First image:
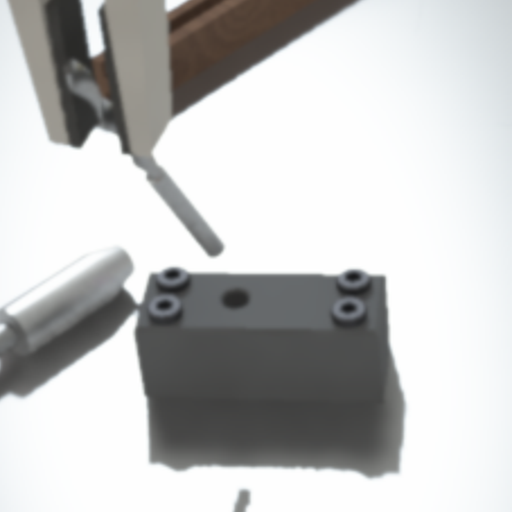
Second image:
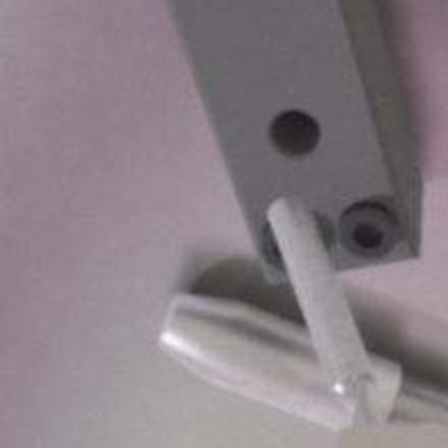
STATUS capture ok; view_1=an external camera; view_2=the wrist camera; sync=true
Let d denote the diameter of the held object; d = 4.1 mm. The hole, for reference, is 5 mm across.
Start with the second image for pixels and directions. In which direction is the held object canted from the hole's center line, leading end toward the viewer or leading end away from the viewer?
Toward

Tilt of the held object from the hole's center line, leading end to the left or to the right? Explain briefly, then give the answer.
Leading end at [287, 208]
20 mm back along its center line: [345, 362]
If it were straight, that would be at [269, 327]
The difference has a component of 82.1 px to the right
At about 11.18 px/mm, that's 82.1 / 11.18 = 7.3 mm
Its back end leans asin(7.3 / 20) = 21° that way, so its leading end points to the left
Answer: Left

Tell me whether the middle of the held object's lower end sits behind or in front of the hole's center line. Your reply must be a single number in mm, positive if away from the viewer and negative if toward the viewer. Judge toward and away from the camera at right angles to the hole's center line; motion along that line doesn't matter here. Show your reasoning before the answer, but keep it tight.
The second image: leading end at [287, 208], hole at [296, 134]
The first image: leading end at [217, 251], hole at [235, 298]
Let g be the gap along the axis, d the offset away from the second image's camera, and s the offset to the right in the second image
s ≈ 0.3 mm
In the second image it looks 7.2 mm out along the axis: 0.49 g + 0.87 d = 7.2
In the first image it looks 8.6 mm out along the axis: 0.77 g + 0.38 d - 0.51 s = 8.6
Solving: g = 10.1 mm, d = 2.6 mm
Answer: 2.6
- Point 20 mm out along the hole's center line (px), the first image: [224, 208]
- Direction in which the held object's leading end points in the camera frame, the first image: [0.46, 0.57, 0.68]
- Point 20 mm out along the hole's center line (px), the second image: [279, 241]
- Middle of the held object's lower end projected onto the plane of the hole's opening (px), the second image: [295, 156]
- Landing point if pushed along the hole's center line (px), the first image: [223, 295]

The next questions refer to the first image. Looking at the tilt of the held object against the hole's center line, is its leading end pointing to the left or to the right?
Right

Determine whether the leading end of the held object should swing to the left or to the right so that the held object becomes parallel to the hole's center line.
Left
